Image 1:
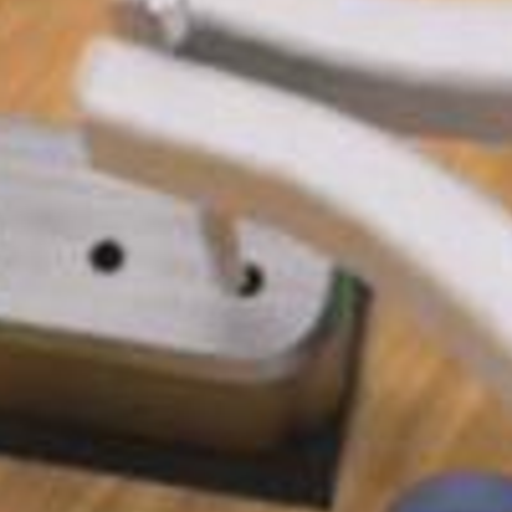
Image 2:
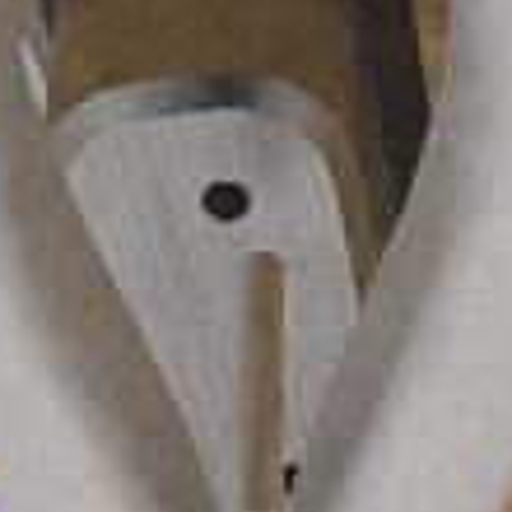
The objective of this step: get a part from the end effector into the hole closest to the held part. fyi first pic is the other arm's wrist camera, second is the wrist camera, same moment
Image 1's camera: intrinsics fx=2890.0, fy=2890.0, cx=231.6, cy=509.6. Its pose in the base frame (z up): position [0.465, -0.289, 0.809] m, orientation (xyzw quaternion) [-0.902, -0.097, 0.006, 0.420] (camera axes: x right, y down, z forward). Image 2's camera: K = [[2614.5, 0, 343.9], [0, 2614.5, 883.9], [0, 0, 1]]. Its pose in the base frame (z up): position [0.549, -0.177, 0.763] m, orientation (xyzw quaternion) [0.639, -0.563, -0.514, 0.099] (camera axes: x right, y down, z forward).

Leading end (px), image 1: (229, 278)
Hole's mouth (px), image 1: (246, 280)
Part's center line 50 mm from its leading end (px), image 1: (176, 41)
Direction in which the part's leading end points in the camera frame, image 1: [0.08, 0.28, 0.96]
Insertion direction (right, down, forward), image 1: [0.04, 0.28, 0.96]
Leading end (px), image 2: (261, 265)
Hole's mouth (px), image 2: (226, 202)
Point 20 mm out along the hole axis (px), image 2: (217, 387)
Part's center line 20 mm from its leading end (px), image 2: (260, 467)
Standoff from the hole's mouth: 7 mm
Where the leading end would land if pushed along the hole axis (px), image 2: (263, 207)
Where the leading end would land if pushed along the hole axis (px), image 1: (232, 303)

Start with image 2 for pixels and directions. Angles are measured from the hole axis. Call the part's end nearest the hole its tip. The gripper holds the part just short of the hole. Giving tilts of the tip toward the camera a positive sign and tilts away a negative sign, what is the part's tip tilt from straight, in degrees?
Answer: +2°

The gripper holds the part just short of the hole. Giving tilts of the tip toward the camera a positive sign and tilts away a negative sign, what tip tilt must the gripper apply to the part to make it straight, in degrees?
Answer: -2°

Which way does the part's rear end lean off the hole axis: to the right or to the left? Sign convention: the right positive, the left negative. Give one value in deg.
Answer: 1

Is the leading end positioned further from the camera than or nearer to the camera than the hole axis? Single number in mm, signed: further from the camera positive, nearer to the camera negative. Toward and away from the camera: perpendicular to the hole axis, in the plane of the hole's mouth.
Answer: 0

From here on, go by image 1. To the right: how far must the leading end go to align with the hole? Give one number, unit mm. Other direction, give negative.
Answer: 2

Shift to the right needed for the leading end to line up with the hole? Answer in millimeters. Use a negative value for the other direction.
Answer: 2
